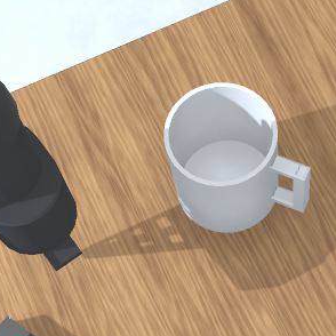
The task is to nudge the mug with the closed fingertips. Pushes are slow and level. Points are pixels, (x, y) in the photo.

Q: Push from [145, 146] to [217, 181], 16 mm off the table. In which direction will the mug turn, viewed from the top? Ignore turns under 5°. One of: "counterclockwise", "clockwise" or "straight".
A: counterclockwise
